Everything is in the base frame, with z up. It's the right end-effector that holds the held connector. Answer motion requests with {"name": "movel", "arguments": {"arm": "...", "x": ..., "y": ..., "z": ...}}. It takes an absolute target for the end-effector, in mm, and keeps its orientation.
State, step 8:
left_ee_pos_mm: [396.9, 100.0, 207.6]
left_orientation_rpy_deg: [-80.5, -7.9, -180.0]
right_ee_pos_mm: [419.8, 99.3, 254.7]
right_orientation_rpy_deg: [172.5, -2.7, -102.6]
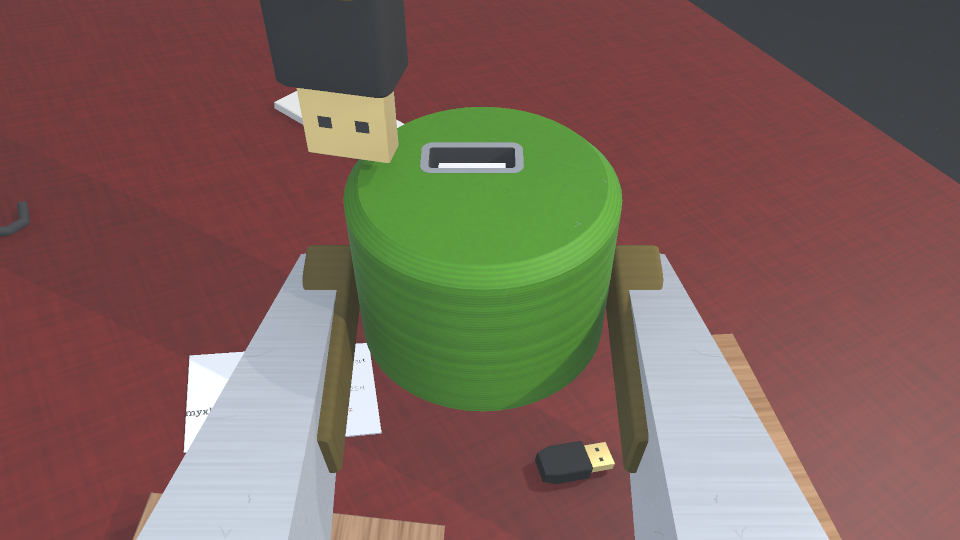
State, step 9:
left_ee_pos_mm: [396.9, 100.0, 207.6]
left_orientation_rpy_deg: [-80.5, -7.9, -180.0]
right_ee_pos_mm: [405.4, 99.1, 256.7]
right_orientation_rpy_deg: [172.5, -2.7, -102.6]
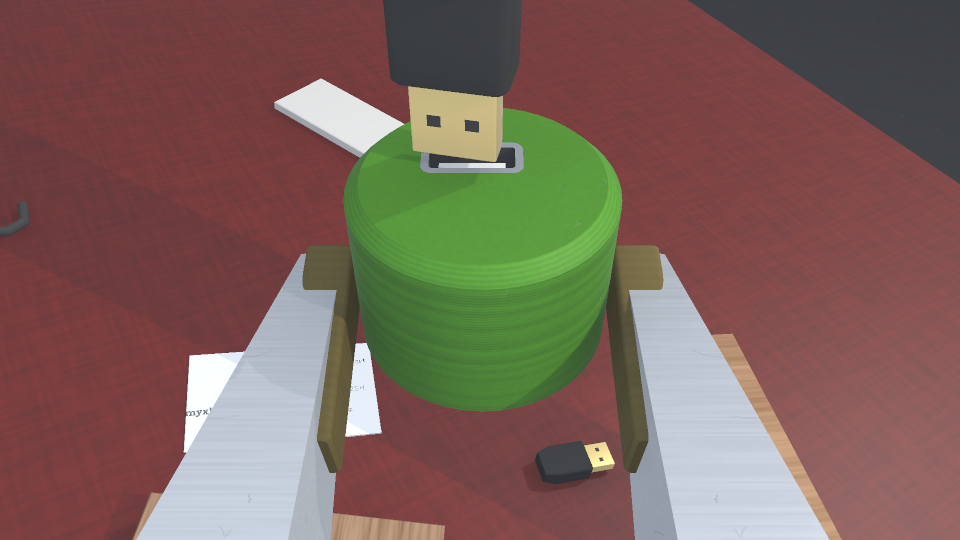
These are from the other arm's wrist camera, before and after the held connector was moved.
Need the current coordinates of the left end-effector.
[396.9, 100.0, 207.6]
